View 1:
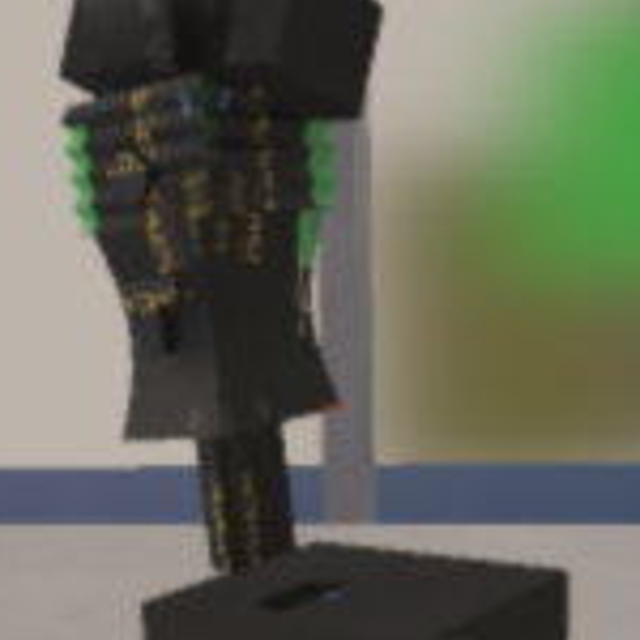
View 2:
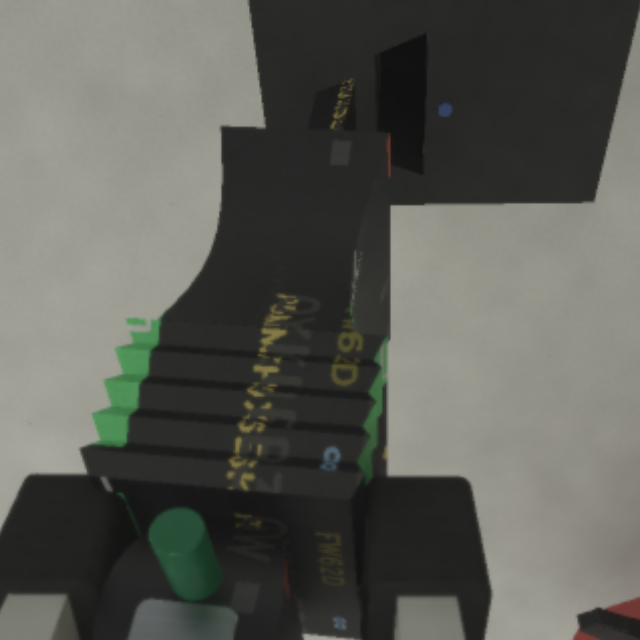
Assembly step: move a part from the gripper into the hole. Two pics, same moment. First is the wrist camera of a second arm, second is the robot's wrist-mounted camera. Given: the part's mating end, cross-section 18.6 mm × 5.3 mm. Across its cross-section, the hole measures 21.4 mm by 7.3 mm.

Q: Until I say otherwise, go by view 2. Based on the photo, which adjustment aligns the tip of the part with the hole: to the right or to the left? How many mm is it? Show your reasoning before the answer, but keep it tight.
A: Tip at (339, 138), hole at (400, 109)
Gap along the axis ≈ 4.8 mm
Pushed straight in, it lands at (341, 117)
Its miss has a component of 58.8 px to the left
Scale that way ≈ 6.84 px/mm
Offset = 58.8 / 6.84 = 8.6 mm
Answer: 8.6 mm right

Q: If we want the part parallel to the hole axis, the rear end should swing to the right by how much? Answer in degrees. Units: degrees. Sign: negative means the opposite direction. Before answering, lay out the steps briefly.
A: Tip at (339, 138)
50 mm back along its center line: (278, 407)
If it were straight, that would be at (316, 407)
The difference has a component of 38.3 px to the left
At about 8.49 px/mm, that's 38.3 / 8.49 = 4.5 mm
Its rear end leans asin(4.5 / 50) = 5° that way, so its tip points to the right
Answer: +5

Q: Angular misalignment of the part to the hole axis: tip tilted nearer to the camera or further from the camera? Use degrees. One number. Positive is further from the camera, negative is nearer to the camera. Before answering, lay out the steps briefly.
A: Tip at (339, 138)
50 mm back along its center line: (278, 407)
If it were straight, that would be at (316, 407)
The difference has a component of 3.7 px further from the camera
At about 5.61 px/mm, that's 3.7 / 5.61 = 0.7 mm
Its rear end leans asin(0.7 / 50) = 1° that way, so its tip points nearer to the camera
Answer: -1

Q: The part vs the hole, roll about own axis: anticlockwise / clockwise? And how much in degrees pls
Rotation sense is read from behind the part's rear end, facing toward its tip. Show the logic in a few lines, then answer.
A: Across its tip, its midline runs from (322, 137) to (356, 139)
Matched to the hole, that would run from (322, 137) to (356, 139)
So it's rolled about 0°
Answer: 0°
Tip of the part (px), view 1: (251, 561)
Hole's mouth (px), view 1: (299, 594)
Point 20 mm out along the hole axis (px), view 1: (295, 470)
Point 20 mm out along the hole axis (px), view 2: (397, 201)
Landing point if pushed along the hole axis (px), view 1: (252, 589)
